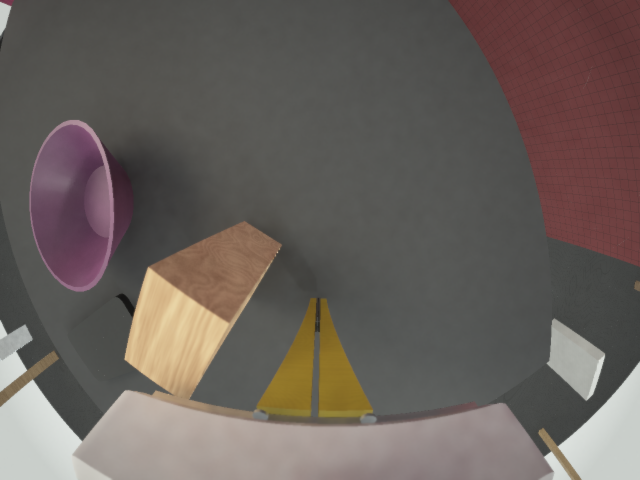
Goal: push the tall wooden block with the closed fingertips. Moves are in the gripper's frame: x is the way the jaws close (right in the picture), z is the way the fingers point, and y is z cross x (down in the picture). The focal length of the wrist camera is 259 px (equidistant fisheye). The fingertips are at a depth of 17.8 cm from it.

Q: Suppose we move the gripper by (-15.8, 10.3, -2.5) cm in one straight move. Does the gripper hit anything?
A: No
